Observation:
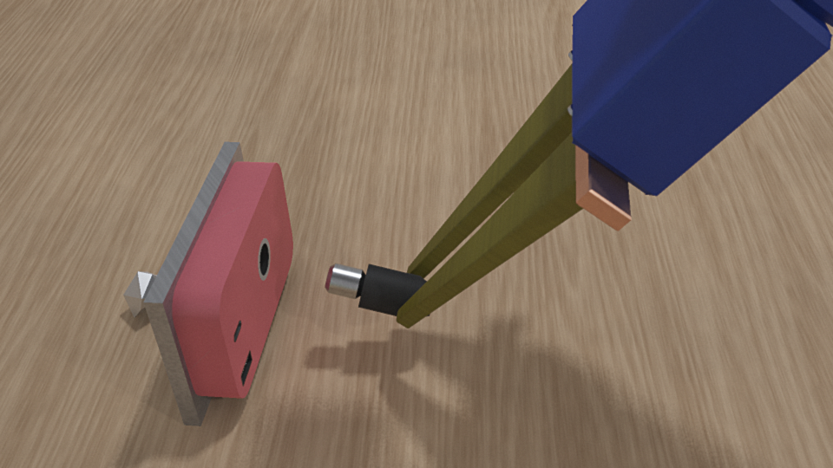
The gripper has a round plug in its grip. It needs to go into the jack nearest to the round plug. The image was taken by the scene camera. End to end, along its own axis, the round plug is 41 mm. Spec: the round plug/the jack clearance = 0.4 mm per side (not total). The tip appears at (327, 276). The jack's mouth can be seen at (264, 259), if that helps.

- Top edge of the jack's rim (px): (265, 243)
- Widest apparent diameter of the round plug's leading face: 22 px
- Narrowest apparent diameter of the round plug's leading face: 1 px
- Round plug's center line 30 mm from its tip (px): (404, 295)
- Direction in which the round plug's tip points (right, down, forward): [-0.97, -0.24, -0.04]
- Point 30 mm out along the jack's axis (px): (340, 262)
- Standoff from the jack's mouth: 26 mm
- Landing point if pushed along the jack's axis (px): (261, 273)

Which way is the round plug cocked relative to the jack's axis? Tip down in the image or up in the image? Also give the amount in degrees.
Up, 11°

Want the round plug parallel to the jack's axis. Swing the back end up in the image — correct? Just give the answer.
Yes

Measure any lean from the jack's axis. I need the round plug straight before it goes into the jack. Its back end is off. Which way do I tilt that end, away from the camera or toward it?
Toward the camera.

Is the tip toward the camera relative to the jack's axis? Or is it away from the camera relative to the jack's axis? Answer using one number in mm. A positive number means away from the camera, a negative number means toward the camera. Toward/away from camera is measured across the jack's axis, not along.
-2

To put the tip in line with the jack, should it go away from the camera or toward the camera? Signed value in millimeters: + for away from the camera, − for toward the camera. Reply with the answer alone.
2
